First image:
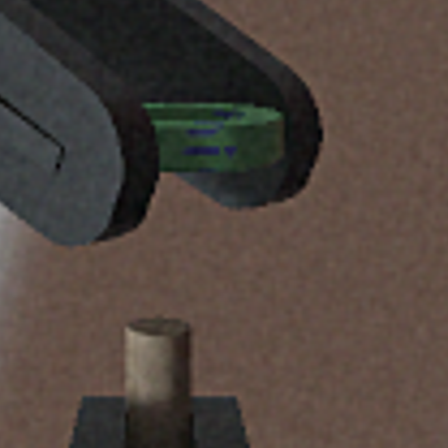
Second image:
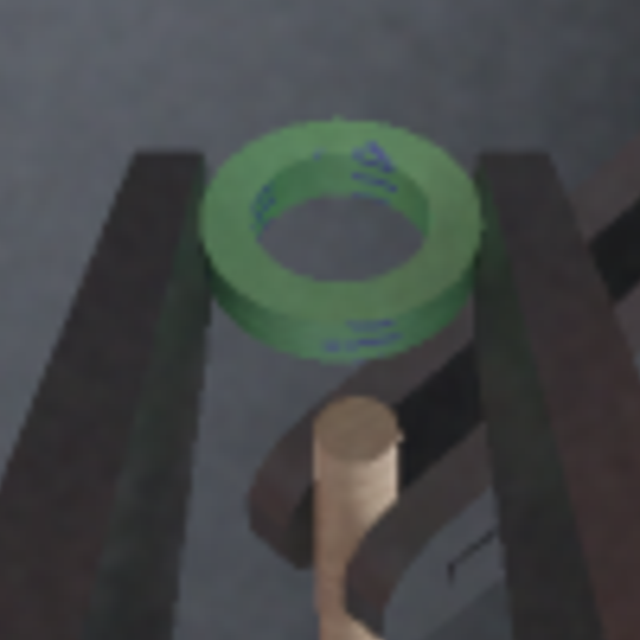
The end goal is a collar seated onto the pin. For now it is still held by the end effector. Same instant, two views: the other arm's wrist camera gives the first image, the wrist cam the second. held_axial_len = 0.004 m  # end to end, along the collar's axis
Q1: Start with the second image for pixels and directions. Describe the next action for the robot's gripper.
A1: It's lined up and straight, so guide it straight on.
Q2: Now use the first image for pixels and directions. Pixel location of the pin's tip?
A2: (159, 326)
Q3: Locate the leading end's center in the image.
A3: (182, 156)
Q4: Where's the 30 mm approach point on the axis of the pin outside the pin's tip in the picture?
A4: (159, 44)
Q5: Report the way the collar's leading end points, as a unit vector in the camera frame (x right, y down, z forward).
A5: [0.00, 0.97, 0.24]
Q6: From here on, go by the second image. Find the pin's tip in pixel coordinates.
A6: (356, 430)
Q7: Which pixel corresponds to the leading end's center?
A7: (341, 257)
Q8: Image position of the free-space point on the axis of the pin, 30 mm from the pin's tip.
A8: (358, 168)
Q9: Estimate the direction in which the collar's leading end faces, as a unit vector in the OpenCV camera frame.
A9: [-0.01, 0.77, 0.64]
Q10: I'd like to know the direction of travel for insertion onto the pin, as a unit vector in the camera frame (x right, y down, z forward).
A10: [-0.01, 0.77, 0.64]
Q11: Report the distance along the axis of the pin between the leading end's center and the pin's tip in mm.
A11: 18.5 mm
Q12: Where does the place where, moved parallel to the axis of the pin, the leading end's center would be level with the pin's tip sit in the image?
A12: (341, 409)
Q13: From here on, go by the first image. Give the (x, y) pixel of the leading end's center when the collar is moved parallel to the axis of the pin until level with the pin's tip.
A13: (181, 328)
